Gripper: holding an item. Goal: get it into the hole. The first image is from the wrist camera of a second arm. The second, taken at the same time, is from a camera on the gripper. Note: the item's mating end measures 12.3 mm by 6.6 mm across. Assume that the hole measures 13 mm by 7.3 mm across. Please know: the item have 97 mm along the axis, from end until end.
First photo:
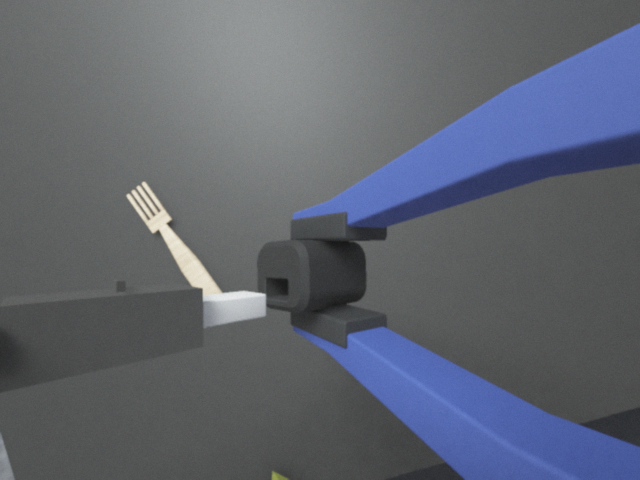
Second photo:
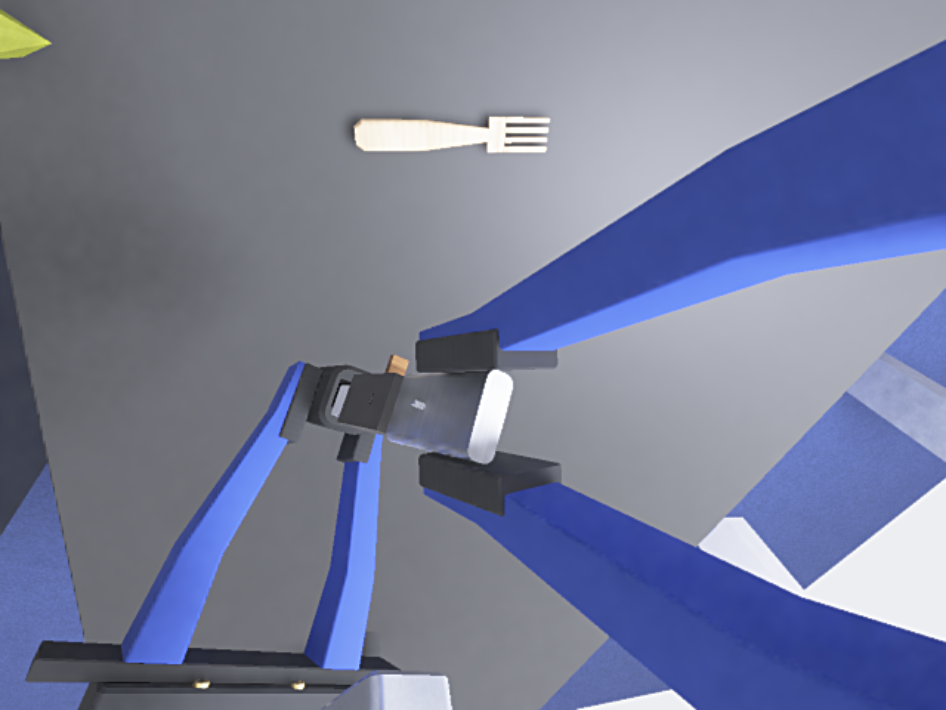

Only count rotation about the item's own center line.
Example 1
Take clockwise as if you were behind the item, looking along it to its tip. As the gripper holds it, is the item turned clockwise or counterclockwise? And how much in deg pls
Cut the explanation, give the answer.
Clockwise, 22°
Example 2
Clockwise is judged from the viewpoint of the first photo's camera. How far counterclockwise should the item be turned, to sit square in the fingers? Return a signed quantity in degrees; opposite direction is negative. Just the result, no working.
22
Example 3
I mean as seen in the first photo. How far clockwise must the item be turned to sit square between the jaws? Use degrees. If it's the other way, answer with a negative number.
-22
